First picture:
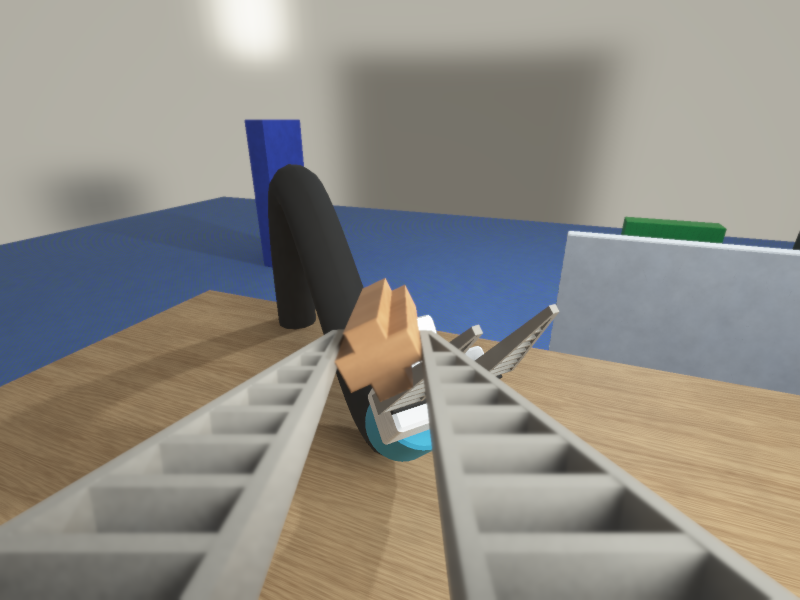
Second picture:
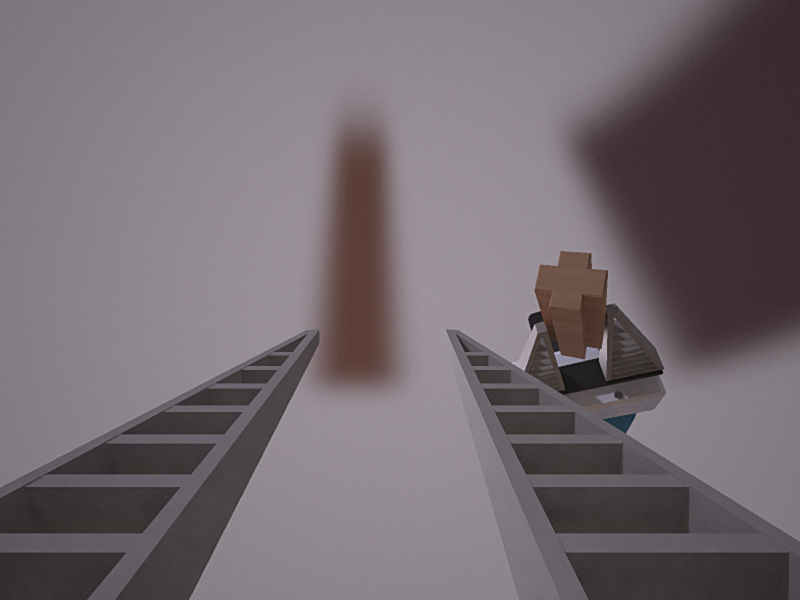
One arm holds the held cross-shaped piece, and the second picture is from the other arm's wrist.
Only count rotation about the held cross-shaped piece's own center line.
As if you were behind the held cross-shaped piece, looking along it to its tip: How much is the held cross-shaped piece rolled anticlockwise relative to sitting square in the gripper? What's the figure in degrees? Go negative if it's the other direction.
+26
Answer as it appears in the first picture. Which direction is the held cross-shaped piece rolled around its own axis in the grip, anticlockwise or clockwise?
anticlockwise
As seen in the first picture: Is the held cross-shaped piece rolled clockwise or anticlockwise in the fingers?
anticlockwise
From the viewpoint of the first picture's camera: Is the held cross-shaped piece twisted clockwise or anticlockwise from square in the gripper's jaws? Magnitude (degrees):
anticlockwise, 26°
